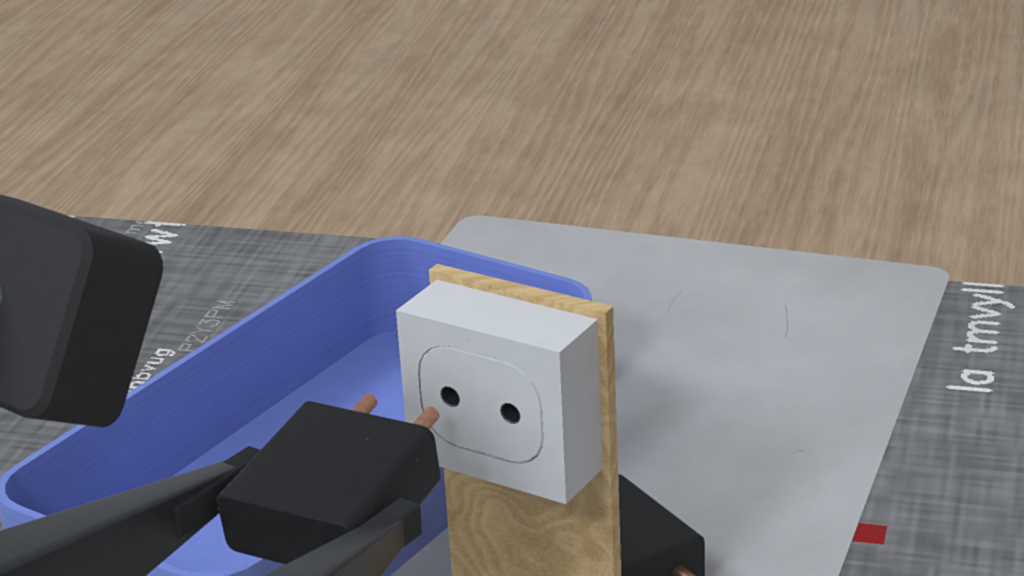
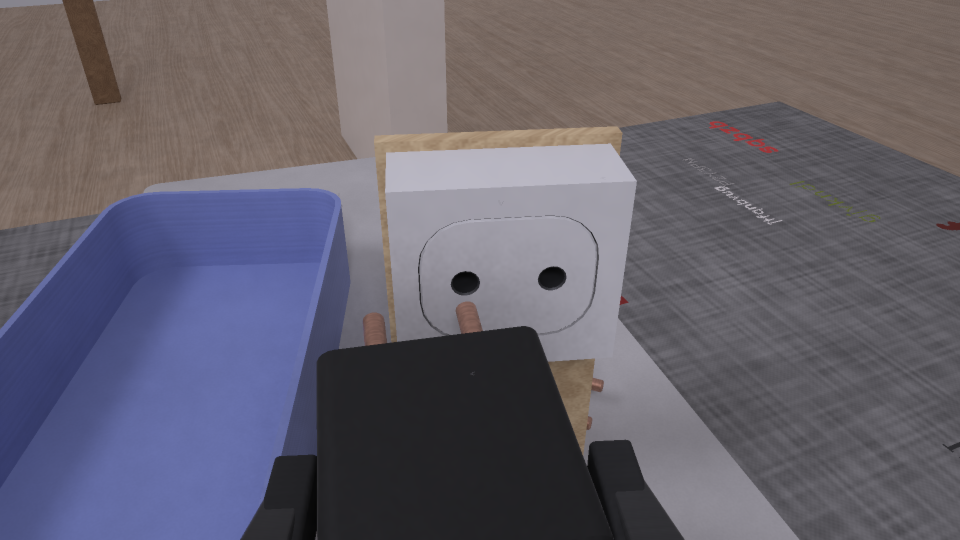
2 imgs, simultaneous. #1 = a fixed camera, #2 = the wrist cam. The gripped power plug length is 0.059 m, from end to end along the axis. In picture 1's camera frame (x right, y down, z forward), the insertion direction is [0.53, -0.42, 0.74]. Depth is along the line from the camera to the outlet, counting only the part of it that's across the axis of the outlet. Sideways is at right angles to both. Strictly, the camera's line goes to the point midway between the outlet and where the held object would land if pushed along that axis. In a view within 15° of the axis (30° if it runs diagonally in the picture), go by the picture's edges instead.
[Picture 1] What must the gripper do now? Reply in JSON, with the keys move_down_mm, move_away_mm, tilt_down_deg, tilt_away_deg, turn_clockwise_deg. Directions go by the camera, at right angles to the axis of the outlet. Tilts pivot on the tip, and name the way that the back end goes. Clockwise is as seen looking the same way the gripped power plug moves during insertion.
{"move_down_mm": 13.2, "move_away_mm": -14.6, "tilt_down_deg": -7, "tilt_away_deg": 0, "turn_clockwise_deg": 0}
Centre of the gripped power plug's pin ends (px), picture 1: (402,405)
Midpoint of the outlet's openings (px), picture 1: (479,404)
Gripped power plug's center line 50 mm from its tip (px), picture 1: (306,516)
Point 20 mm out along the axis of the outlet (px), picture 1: (438,440)
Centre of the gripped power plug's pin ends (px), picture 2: (419,313)
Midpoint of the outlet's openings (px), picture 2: (509,281)
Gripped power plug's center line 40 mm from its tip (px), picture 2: (450,478)
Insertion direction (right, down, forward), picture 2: [-0.11, -0.53, 0.84]
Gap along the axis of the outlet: 8.2 mm
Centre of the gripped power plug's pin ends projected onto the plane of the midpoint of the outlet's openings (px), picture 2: (418,290)
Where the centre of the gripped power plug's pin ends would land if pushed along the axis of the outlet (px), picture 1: (419,391)

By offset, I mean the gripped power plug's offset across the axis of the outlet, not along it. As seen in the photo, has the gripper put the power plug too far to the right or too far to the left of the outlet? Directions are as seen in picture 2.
It has put it too far to the left.

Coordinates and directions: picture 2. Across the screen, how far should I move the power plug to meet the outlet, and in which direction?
19.6 mm to the right
